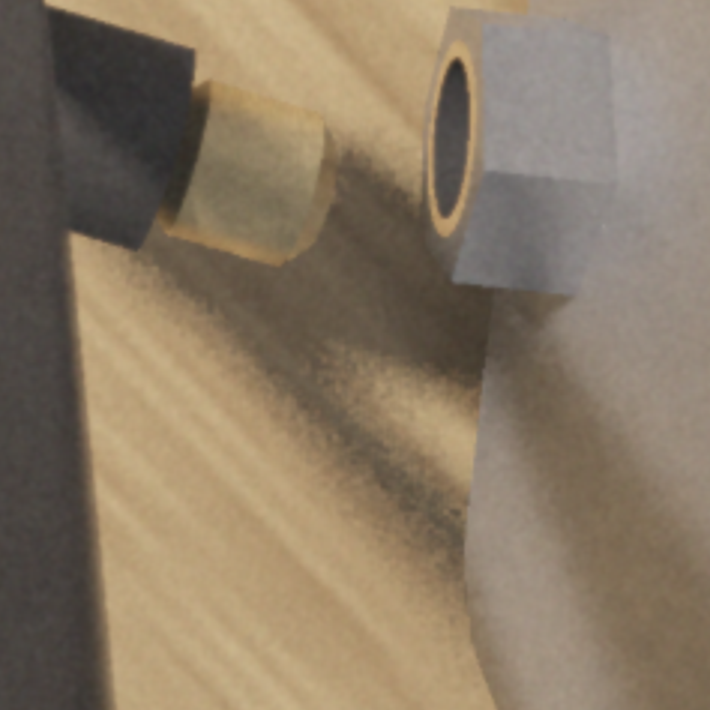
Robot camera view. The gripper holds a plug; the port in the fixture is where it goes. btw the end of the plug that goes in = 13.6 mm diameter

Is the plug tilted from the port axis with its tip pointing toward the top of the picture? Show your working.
Tip at (319, 194)
20 mm back along its center line: (97, 128)
If it were straight, that would be at (88, 169)
The difference has a component of 41.8 px toward the top of the picture
At about 11.82 px/mm, that's 41.8 / 11.82 = 3.5 mm
Its tail end leans asin(3.5 / 20) = 10° that way, so its tip points toward the bottom of the picture
So: no
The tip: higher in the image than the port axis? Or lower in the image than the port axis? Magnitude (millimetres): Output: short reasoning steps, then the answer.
Tip at (319, 194), port at (450, 137)
Gap along the axis ≈ 11.1 mm
Pushed straight in, it lands at (446, 208)
Its miss has a component of 71.5 px toward the bottom of the picture
Scale that way ≈ 11.69 px/mm
Offset = 71.5 / 11.69 = 6.1 mm
So: lower, 6.1 mm
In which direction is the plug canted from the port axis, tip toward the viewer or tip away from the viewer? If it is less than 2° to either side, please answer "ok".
away
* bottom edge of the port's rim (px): (444, 219)
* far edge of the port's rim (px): (433, 137)
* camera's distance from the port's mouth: 12.7 cm
